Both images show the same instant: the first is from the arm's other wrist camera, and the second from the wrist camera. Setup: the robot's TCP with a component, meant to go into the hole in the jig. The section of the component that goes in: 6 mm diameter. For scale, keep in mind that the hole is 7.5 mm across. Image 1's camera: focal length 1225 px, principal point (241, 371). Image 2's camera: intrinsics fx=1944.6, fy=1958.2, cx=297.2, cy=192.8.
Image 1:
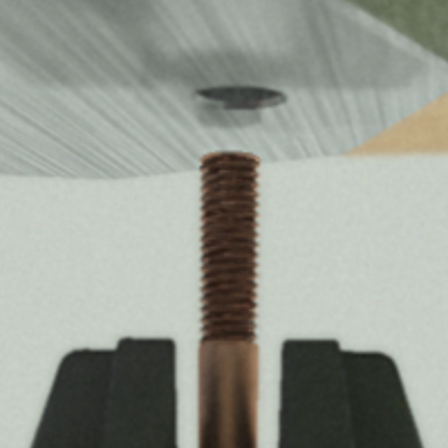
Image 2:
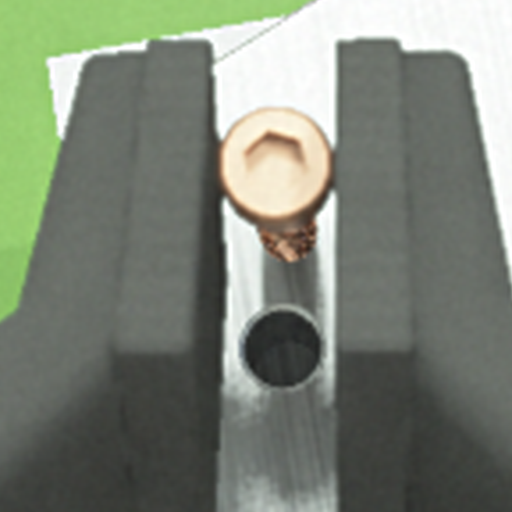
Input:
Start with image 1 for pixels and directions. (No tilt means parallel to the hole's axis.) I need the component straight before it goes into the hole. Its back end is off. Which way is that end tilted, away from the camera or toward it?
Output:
Toward the camera.

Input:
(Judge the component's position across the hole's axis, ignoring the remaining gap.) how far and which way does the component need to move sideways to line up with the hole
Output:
0.7 mm right

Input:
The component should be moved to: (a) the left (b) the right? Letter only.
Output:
b

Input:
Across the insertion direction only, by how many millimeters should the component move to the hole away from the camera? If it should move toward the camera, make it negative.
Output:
-10.7 mm
